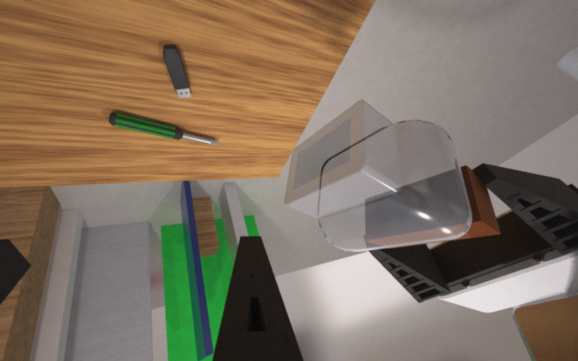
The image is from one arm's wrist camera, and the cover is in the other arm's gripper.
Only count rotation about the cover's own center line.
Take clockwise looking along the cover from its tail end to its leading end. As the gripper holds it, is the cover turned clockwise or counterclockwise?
counterclockwise
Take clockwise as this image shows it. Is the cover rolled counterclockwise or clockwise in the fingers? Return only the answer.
clockwise
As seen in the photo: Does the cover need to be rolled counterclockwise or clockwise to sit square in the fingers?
counterclockwise
